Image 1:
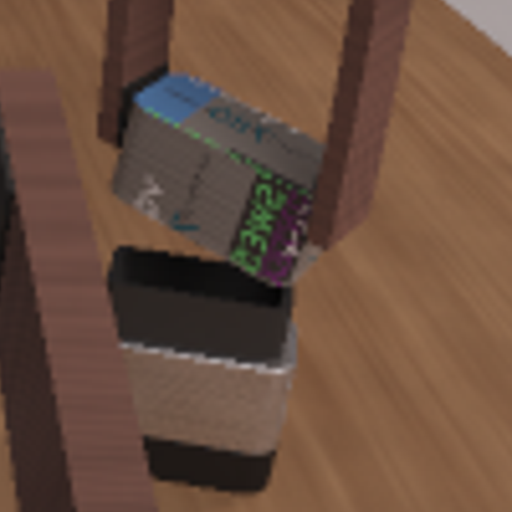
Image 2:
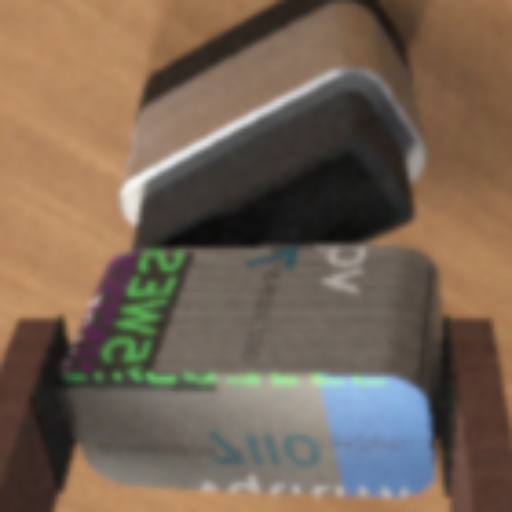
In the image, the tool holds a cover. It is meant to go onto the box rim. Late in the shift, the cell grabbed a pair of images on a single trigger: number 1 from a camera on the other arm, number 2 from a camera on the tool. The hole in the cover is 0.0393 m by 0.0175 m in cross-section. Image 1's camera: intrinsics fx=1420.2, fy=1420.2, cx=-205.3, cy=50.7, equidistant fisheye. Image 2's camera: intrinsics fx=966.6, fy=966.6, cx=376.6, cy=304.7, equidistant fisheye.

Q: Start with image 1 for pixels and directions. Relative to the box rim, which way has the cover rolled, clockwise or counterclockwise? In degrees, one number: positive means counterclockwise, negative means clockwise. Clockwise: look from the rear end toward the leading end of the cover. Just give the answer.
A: -22

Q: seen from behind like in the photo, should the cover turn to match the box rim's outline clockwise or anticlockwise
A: anticlockwise

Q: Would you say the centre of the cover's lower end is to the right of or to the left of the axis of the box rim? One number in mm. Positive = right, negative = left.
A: 0.6

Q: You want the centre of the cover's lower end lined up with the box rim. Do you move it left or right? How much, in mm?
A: left, 0.6 mm

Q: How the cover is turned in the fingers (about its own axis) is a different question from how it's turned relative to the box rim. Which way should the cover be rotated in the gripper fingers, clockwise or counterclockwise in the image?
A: Clockwise

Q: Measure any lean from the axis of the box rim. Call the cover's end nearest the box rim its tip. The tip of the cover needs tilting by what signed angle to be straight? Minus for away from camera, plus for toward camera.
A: +5°

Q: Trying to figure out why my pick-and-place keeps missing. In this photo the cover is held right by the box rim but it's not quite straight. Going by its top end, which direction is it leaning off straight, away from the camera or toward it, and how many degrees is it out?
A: Toward the camera, 5°

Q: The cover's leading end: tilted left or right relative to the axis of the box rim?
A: left

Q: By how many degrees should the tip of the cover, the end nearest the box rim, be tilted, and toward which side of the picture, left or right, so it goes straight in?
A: 9° to the right

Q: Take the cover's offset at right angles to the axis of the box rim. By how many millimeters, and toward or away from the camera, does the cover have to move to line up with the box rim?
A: 2.1 mm toward the camera.
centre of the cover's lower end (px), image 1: [214, 220]
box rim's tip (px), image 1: [202, 277]
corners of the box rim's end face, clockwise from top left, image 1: [116, 243], [295, 272], [293, 312], [104, 281]
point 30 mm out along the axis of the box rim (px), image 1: [223, 142]
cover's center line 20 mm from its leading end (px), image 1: [243, 136]
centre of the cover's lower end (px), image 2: [274, 309]
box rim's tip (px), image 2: [269, 236]
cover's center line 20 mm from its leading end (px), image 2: [243, 431]
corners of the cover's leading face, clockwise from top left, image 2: [97, 250], [437, 243], [447, 367], [141, 364]
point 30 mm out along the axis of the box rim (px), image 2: [269, 406]
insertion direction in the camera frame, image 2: [-0.08, -0.69, 0.72]
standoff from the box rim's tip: 12.1 mm
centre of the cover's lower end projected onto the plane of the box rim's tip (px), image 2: [274, 248]
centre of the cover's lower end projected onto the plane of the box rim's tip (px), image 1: [205, 272]
